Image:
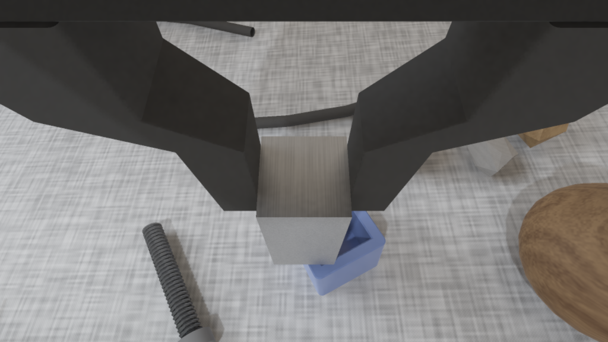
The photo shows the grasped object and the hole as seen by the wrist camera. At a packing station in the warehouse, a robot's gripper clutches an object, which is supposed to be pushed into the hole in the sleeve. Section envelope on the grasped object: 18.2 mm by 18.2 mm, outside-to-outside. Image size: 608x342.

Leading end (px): (303, 235)
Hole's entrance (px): (332, 227)
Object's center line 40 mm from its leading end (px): (303, 180)
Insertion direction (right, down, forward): [0.08, 0.53, 0.85]
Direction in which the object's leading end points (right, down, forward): [0.00, 0.46, 0.89]
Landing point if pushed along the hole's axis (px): (305, 241)
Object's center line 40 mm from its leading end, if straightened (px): (289, 167)

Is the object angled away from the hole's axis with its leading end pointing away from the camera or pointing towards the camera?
Away

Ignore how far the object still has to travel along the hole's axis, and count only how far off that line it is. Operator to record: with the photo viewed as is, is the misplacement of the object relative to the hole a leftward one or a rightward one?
Leftward

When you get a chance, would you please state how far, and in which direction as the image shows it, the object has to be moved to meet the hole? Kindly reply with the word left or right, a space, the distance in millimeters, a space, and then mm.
right 9.6 mm

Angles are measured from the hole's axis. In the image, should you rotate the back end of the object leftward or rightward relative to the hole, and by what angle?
Leftward, 4°

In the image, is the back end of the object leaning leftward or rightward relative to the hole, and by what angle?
Rightward, 4°

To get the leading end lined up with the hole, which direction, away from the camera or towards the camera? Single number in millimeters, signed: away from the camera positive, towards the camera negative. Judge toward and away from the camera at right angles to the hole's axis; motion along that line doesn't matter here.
3.9

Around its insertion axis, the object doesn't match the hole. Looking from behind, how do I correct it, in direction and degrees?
Counter-clockwise by 27°

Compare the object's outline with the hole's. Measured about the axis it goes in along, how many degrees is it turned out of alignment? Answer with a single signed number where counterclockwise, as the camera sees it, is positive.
-27 degrees
